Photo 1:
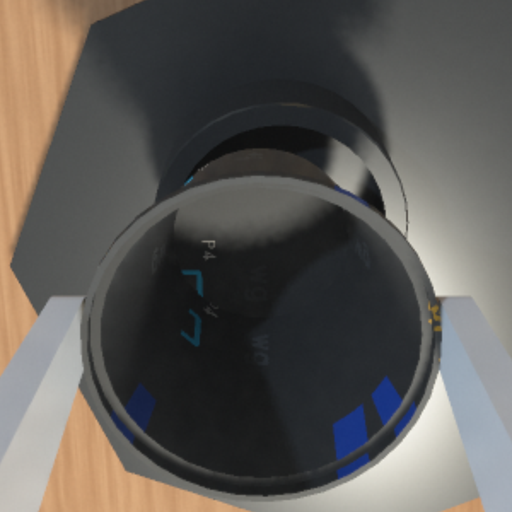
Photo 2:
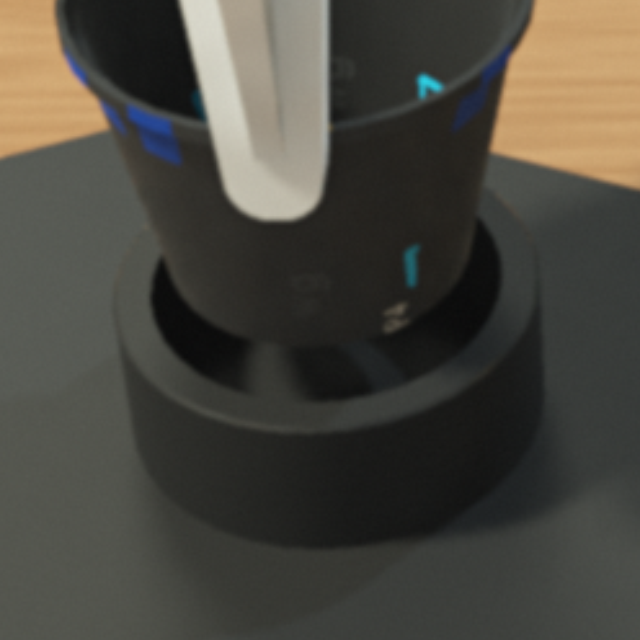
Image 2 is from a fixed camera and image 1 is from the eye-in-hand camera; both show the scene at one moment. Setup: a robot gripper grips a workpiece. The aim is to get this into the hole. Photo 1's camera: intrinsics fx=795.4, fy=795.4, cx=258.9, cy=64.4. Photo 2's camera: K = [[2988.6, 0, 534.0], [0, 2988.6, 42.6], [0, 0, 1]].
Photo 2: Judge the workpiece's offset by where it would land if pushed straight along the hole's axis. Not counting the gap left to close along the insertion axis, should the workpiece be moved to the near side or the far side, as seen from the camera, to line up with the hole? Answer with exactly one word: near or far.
near
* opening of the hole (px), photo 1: x=280, y=226
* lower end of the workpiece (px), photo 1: x=260, y=236
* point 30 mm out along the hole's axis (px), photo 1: x=285, y=309
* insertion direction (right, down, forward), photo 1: [0.00, -0.22, 0.97]
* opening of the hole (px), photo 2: x=326, y=279
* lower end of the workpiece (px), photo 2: x=320, y=243
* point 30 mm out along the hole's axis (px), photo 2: x=304, y=71
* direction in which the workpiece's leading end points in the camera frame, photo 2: [0.03, 0.80, 0.60]
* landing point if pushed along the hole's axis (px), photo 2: x=321, y=257
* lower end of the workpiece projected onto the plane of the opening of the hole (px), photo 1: x=260, y=231

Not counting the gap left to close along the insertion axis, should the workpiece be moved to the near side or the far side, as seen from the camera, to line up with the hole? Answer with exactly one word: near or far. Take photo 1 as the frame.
near

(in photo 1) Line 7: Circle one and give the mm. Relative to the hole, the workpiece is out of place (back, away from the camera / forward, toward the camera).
Back, away from the camera, 0.8 mm
